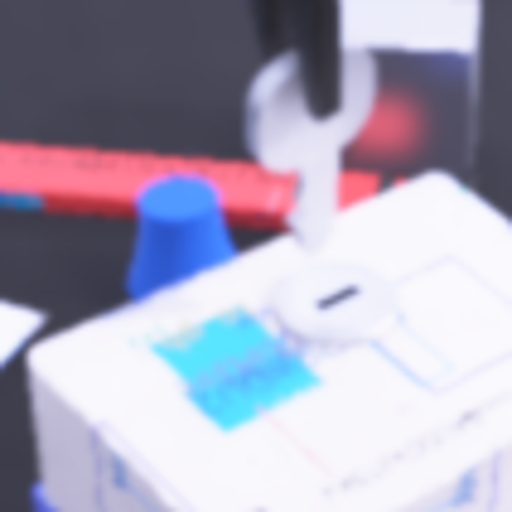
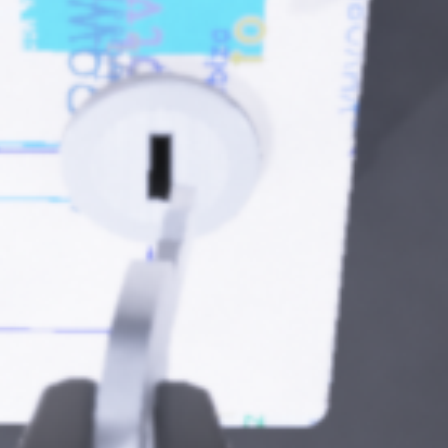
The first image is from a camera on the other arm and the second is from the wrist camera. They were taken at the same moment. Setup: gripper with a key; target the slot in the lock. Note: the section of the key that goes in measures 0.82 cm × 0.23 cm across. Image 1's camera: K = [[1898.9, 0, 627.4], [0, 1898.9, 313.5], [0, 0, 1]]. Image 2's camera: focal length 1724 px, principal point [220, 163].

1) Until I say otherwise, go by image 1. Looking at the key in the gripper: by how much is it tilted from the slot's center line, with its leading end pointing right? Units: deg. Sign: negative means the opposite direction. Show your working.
Leading end at [310, 251]
20 mm back along its center line: [310, 164]
If it were straight, that would be at [311, 149]
The difference has a component of 0.2 px left
At about 6.62 px/mm, that's 0.2 / 6.62 = 0.0 mm
Its tail end leans asin(0.0 / 20) = 0° that way
Answer: 0
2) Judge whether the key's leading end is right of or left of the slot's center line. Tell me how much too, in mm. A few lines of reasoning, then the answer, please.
Leading end at [310, 251], slot at [337, 298]
Gap along the axis ≈ 9.9 mm
Pushed straight in, it lands at [309, 298]
Its miss has a component of 27.5 px left
Scale that way ≈ 6.17 px/mm
Offset = 27.5 / 6.17 = 4.5 mm
Answer: 4.5 mm left
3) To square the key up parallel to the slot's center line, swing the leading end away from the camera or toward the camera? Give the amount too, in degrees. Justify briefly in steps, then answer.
Leading end at [310, 251]
20 mm back along its center line: [310, 164]
If it were straight, that would be at [311, 149]
The difference has a component of 13.4 px toward the camera
At about 3.82 px/mm, that's 13.4 / 3.82 = 3.5 mm
Its tail end leans asin(3.5 / 20) = 10° that way, so its leading end points away from the camera
Answer: 10 deg toward
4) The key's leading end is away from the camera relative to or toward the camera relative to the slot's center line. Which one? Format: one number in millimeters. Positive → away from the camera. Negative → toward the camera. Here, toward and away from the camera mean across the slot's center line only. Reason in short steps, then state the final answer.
Image 1: leading end at [310, 251], slot at [337, 298]
Image 2: leading end at [186, 196], slot at [160, 167]
Let g be the gap along the axis, d the offset away from image 1's camera, and s the offset to the right in image 1
s ≈ -4.5 mm
In image 1 it looks 7.4 mm out along the axis: 0.77 g + 0.64 d + 0.01 s = 7.4
In image 2 it looks 2.6 mm across the axis (right is positive): 0.78 d - 0.62 s = 2.6
Solving: g = 9.9 mm, d = -0.2 mm
Answer: -0.2
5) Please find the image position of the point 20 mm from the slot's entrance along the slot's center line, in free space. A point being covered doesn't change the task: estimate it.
[339, 200]
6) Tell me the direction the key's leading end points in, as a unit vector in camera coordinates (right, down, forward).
[-0.13, 0.64, 0.76]
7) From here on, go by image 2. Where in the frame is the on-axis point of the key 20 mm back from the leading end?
[157, 310]
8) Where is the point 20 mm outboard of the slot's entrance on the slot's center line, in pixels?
[159, 291]
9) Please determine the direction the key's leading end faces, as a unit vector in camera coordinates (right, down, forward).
[0.11, -0.48, 0.87]
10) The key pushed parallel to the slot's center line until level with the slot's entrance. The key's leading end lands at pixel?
[186, 138]
